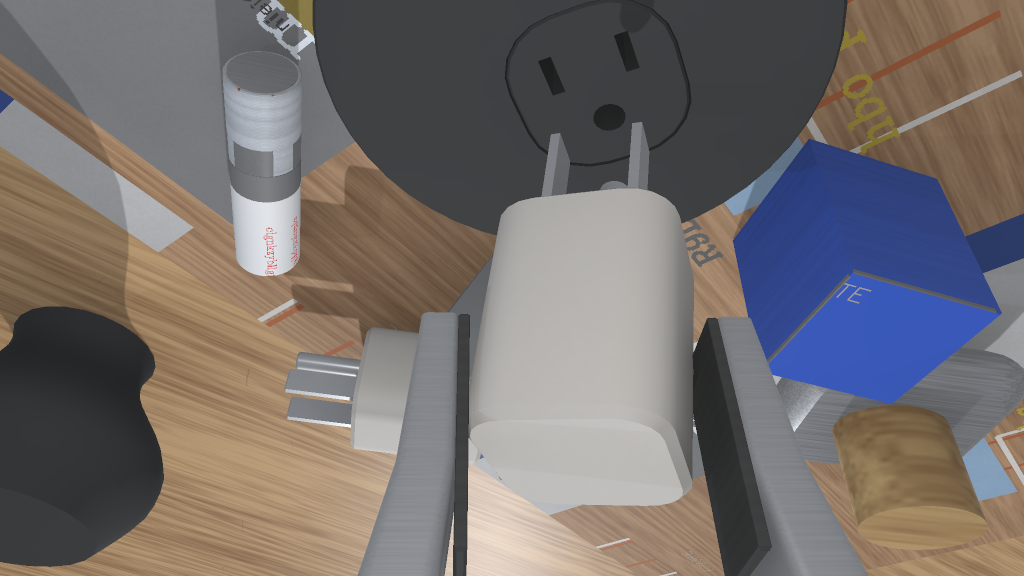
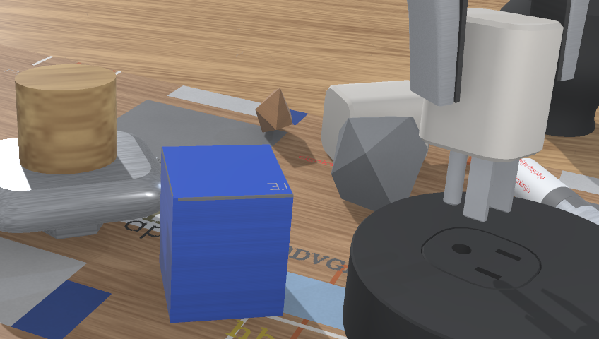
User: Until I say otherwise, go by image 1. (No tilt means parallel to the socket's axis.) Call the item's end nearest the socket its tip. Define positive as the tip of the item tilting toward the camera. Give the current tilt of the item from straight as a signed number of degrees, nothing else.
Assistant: 7

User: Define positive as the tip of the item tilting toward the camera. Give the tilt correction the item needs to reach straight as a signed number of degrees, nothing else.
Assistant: -7

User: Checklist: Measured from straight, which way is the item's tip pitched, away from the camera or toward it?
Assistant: The tip is pitched 7° toward the camera.

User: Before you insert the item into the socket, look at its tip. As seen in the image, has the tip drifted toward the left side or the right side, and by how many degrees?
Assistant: The right side, 6 degrees

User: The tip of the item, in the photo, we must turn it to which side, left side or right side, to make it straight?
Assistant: left

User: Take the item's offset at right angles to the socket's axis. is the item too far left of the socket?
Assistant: no

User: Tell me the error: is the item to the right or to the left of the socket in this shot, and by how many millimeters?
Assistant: To the right, 1 millimeter

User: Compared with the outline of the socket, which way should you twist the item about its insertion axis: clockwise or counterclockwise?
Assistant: Twist it counterclockwise.

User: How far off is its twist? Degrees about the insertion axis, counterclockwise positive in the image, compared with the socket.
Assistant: -5

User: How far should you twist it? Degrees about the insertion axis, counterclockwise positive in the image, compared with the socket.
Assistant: +5

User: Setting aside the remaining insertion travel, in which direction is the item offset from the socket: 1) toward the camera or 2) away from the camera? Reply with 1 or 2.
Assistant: 2
